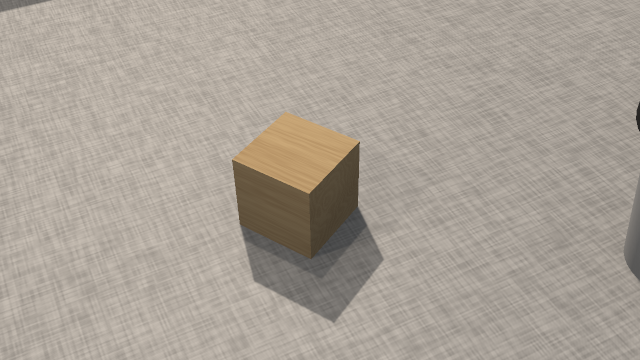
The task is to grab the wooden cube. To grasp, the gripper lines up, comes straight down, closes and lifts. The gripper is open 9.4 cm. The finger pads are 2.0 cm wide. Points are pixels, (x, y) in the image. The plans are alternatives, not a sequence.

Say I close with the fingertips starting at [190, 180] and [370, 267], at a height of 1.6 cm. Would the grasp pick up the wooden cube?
Yes.

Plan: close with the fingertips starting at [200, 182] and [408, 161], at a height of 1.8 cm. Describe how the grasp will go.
It's held firmly, and lifts cleanly.

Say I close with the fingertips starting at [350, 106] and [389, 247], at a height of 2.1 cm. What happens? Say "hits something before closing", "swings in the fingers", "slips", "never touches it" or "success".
slips
